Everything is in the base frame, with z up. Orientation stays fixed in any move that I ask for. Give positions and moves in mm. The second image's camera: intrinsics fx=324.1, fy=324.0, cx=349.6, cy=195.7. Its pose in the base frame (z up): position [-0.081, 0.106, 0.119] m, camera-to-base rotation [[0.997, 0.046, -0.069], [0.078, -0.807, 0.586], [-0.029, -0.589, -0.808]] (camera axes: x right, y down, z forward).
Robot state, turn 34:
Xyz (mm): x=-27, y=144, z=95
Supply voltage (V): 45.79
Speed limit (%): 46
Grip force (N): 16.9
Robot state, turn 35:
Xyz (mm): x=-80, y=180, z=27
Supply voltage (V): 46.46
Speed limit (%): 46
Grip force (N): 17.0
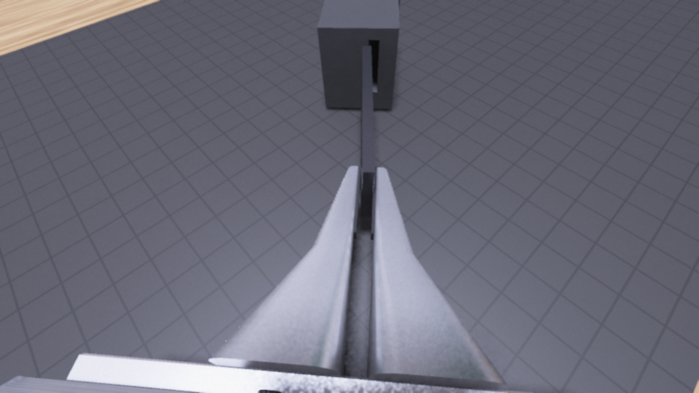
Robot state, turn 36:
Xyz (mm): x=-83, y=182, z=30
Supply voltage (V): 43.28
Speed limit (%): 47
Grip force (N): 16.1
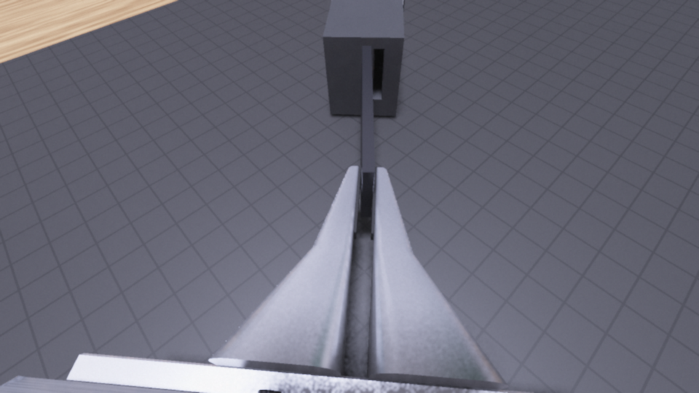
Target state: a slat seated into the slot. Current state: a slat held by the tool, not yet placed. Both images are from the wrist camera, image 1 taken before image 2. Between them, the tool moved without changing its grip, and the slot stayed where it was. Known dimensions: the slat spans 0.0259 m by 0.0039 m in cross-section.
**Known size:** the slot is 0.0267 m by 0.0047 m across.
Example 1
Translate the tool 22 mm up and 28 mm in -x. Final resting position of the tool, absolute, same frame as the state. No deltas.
x=-111, y=182, z=52
